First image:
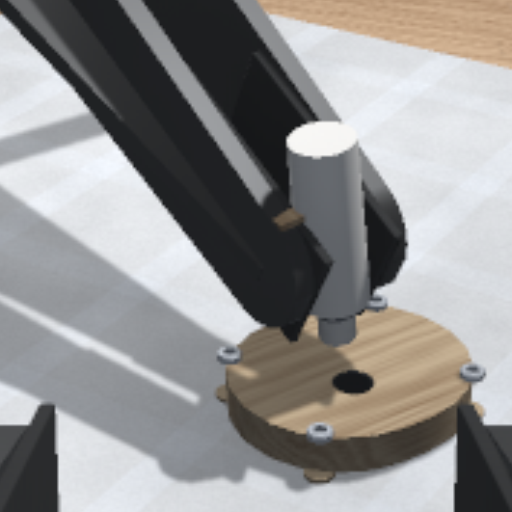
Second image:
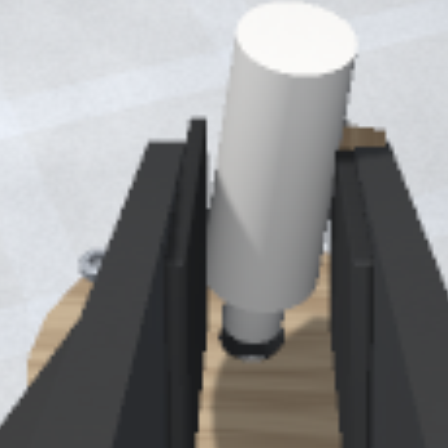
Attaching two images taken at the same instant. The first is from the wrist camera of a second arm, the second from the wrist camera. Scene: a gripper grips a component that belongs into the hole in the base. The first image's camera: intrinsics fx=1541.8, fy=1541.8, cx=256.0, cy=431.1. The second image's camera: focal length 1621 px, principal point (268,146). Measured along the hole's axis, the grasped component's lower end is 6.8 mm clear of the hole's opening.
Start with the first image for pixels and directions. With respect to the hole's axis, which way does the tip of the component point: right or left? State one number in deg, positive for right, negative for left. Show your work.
Tip at (337,335)
30 mm back along its center line: (325,173)
If it were straight, that would be at (342,166)
The difference has a component of 17.2 px left
At about 6.71 px/mm, that's 17.2 / 6.71 = 2.6 mm
Its rear end leans asin(2.6 / 30) = 5° that way, so its tip points right
Answer: 5

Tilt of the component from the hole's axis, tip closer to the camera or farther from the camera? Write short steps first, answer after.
If it were straight, the component would be seen about 58° from end-on
It's seen about 53° from end-on
Its rear end leans 58 - 53 = 5° closer to the camera, so its tip points farther from the camera
Answer: Farther

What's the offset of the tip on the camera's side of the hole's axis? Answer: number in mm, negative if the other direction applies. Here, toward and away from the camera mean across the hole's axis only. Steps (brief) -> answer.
The first image: tip at (337,335), hole at (353,382)
The second image: tip at (251,321), hole at (252,336)
Let g be the gap along the axis, d the offset away from the first image's camera, and s the offset to the right in the first image
s ≈ -2.7 mm
In the first image it looks 7.4 mm out along the axis: 0.83 g + 0.56 d = 7.4
In the second image it looks 1.5 mm out along the axis: 0.67 g - 0.56 d + 0.48 s = 1.5
Solving: g = 6.8 mm, d = 3.1 mm
Answer: -3.1
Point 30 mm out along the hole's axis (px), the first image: (358,217)
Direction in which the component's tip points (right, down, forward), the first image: [0.10, 0.76, 0.64]
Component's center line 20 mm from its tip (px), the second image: (275,174)
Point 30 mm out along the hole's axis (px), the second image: (249,118)
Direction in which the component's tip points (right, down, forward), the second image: [-0.11, 0.75, 0.65]
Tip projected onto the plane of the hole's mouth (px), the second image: (252,366)
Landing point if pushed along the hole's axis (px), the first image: (336,371)

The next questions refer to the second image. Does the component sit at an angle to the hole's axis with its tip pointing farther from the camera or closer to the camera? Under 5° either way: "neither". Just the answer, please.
neither

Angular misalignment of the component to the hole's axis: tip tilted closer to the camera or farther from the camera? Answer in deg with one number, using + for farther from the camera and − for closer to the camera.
0

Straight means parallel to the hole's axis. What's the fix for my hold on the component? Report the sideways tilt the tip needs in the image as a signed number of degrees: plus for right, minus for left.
7°

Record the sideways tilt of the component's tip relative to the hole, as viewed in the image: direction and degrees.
Left, 7°
